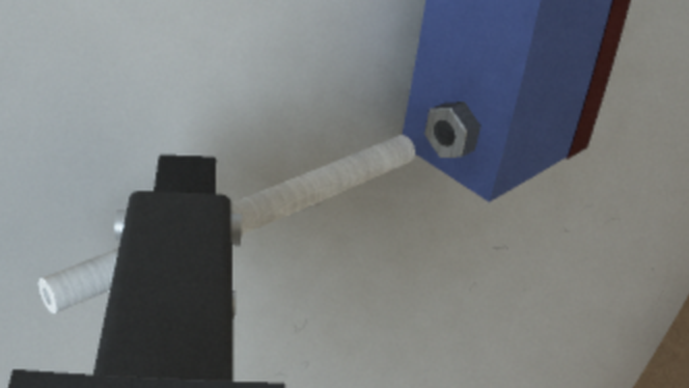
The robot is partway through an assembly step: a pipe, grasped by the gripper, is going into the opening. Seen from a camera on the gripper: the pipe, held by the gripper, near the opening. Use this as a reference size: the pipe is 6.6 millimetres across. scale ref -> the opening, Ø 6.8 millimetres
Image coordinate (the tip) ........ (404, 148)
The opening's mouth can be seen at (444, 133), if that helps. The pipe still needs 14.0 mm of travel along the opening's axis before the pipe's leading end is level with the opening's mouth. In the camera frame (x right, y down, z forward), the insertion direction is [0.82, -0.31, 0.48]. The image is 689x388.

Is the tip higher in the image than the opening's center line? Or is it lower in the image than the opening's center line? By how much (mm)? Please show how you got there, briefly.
Tip at (404, 148), opening at (444, 133)
Gap along the axis ≈ 14.0 mm
Pushed straight in, it lands at (442, 132)
Its miss has a component of 2.1 px toward the top of the picture
Scale that way ≈ 4.13 px/mm
Offset = 2.1 / 4.13 = 0.5 mm
Answer: 0.5 mm higher
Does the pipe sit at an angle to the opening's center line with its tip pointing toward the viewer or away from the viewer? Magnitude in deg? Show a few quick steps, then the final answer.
If it were straight, the pipe would be seen about 47° from end-on
It's seen about 46° from end-on
Its back end leans 47 - 46 = 1° toward the viewer, so its tip points away from the viewer
Answer: 1° away
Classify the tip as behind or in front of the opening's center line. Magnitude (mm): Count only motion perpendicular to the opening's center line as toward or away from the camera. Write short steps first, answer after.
Tip at (404, 148), opening at (444, 133)
Gap along the axis ≈ 14.0 mm
Pushed straight in, it lands at (442, 132)
Its miss has a component of 1.5 px away from the viewer
Scale that way ≈ 2.94 px/mm
Offset = 1.5 / 2.94 = 0.5 mm
Answer: 0.5 mm behind
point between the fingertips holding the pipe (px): (185, 217)
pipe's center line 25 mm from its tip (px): (326, 181)
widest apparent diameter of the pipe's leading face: 28 px
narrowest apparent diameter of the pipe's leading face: 19 px
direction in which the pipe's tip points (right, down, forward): [0.82, -0.30, 0.49]
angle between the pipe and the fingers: 53°
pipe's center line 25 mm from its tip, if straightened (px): (325, 183)
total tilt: 1°
